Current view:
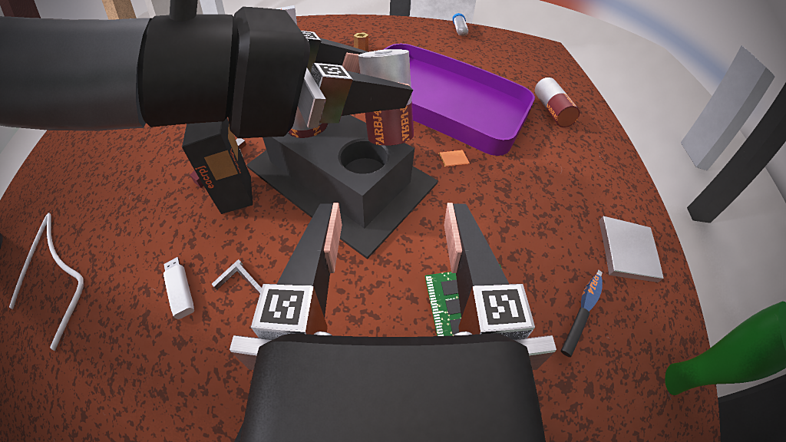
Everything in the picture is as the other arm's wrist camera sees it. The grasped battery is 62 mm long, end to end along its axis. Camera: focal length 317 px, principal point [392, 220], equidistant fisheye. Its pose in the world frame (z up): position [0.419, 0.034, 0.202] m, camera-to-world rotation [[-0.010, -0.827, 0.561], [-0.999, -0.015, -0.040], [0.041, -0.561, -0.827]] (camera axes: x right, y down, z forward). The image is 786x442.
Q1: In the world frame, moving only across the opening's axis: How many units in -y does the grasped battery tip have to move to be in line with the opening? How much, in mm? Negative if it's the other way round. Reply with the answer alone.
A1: -19
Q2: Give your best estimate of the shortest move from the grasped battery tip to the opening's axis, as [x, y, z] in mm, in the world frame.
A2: [-9.4, 19.2, 0.0]
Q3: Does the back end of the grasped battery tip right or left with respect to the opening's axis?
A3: left
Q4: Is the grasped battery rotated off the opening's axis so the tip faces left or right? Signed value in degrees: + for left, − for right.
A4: -6
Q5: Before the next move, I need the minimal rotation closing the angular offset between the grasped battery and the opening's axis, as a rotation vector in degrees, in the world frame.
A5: [7, -19, 0]
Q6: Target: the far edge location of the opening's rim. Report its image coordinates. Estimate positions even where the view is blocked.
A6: [364, 139]
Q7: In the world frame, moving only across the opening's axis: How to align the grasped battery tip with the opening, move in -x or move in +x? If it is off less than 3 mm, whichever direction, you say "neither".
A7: -x
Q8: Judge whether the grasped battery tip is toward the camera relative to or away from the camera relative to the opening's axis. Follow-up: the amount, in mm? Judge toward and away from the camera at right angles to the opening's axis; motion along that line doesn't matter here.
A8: away, 9 mm
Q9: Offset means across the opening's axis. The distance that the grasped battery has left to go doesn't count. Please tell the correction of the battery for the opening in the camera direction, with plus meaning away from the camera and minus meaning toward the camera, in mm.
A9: -9 mm
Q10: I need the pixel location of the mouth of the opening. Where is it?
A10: [363, 155]
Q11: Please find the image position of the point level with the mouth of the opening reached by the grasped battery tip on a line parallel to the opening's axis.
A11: [390, 146]
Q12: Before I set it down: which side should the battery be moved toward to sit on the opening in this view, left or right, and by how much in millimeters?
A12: Left, 19 millimeters
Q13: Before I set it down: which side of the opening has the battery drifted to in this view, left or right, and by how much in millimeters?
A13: Right, 19 millimeters
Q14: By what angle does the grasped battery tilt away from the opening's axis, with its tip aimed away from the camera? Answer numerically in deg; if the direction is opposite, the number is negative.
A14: -19
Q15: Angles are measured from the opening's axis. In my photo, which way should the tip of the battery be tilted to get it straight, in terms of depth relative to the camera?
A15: Away from the camera
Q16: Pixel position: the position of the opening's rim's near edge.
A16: [363, 172]
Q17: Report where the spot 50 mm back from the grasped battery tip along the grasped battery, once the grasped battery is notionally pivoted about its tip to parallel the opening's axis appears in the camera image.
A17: [393, 76]
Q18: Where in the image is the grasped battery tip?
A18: [390, 136]
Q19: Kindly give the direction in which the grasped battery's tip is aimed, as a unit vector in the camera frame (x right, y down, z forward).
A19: [0.08, 0.79, 0.60]
